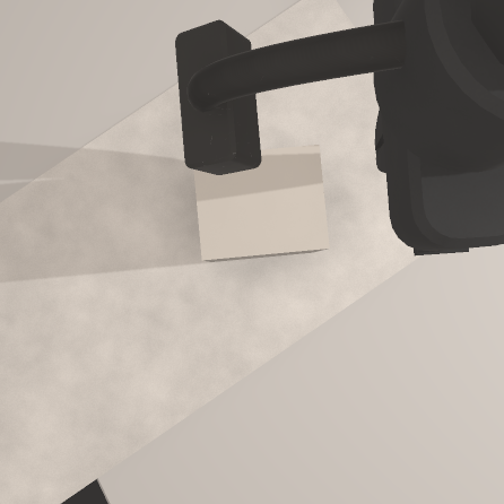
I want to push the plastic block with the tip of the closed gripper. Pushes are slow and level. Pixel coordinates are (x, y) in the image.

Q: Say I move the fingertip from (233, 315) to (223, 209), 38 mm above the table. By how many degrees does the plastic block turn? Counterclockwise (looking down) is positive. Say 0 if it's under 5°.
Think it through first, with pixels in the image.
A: In the image, it goes mostly up.
The center of mass is at (259, 209).
The push's line passes left of the center of mass.
Pushing up, left of the center of mass, turns it clockwise.
Answer: -41
